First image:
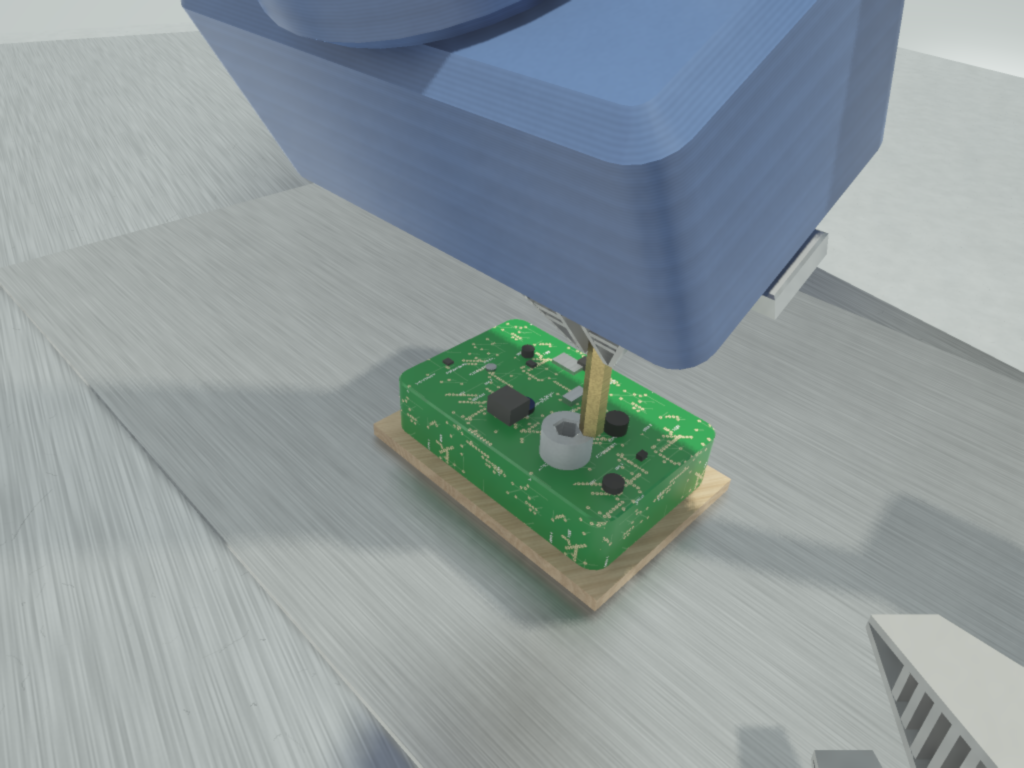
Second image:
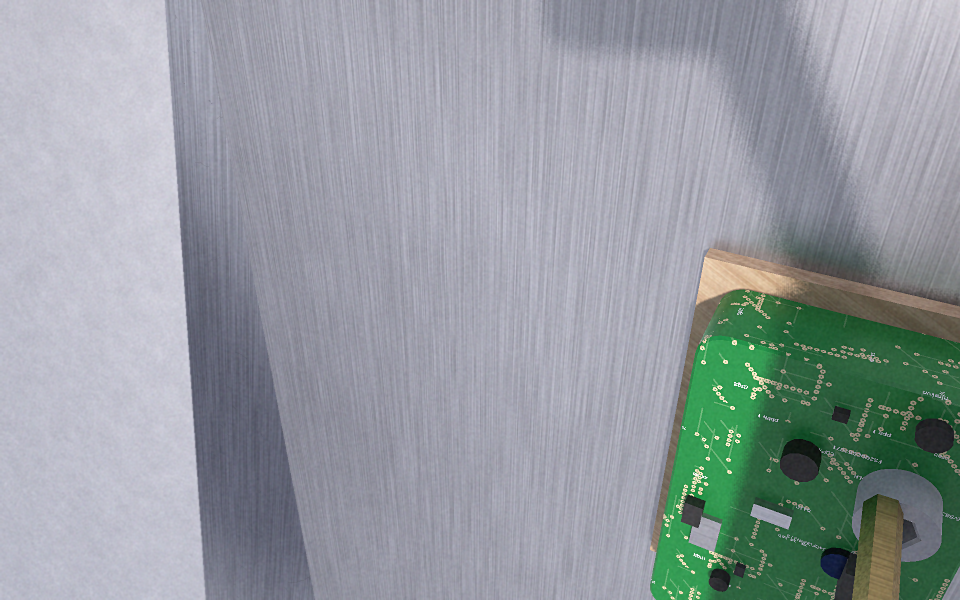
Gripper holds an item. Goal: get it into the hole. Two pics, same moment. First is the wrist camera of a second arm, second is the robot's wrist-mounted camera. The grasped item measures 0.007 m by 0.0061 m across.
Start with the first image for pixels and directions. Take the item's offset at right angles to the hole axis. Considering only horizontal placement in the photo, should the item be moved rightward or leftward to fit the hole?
It should be moved leftward.
